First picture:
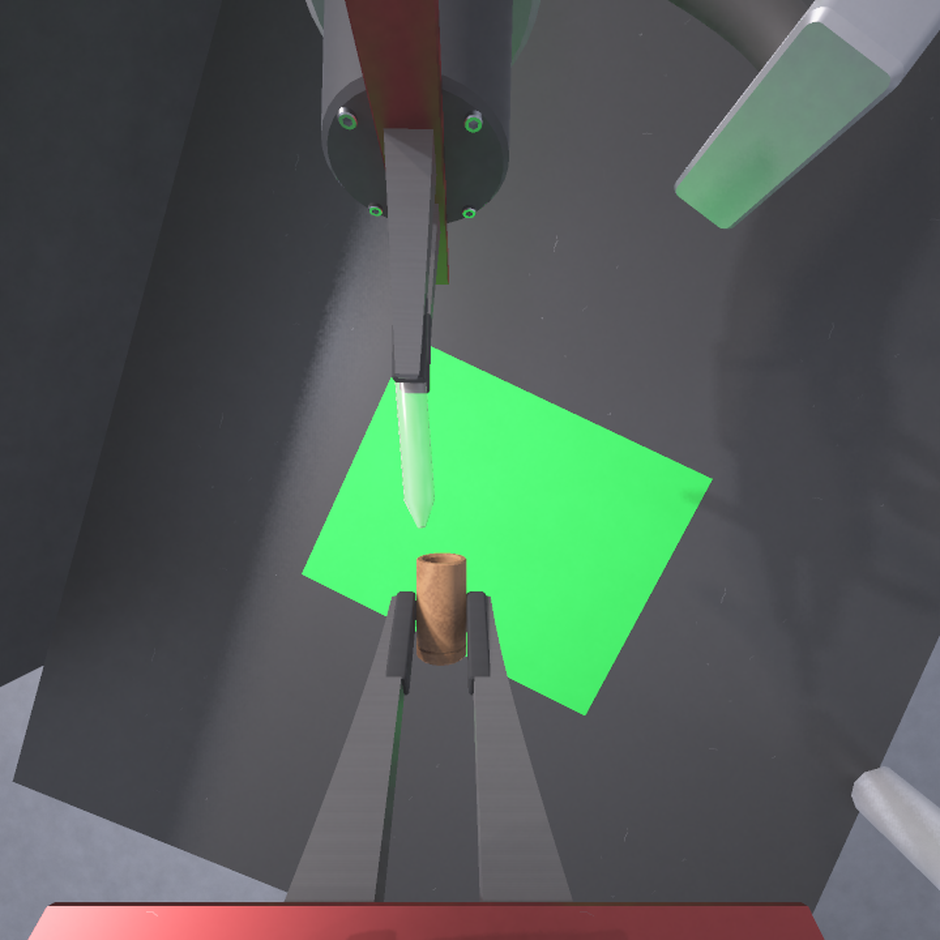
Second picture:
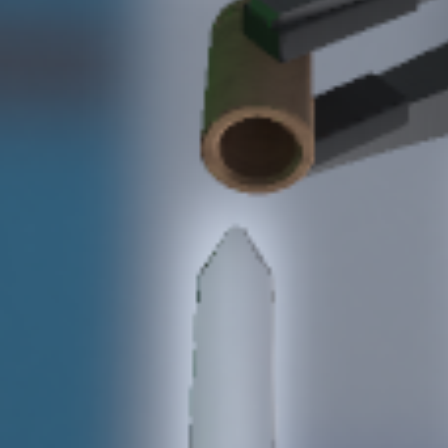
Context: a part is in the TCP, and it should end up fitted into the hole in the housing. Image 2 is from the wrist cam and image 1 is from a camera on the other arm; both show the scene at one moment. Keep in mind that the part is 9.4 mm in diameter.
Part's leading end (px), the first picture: x=421, y=527
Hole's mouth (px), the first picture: x=441, y=558
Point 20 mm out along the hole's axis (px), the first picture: x=441, y=491
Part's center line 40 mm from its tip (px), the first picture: x=411, y=396
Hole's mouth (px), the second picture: x=257, y=151
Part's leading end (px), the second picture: x=236, y=231
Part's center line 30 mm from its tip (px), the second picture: x=232, y=433
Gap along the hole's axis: 8.8 mm
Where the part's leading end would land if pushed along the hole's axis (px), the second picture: x=238, y=188
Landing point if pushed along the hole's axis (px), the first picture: x=421, y=556
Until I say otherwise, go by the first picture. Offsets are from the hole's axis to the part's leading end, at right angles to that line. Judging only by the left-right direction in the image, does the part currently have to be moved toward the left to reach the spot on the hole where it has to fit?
No
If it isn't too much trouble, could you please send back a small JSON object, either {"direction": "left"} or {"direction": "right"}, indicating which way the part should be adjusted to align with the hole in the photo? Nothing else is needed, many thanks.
{"direction": "right"}
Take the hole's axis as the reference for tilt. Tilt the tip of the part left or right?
Left
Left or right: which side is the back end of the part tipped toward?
Left
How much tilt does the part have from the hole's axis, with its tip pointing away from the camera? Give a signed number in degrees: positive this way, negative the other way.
1
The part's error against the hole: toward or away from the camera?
Away
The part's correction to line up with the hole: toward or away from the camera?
Toward
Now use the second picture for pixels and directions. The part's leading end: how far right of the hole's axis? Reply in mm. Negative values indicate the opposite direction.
-2.3
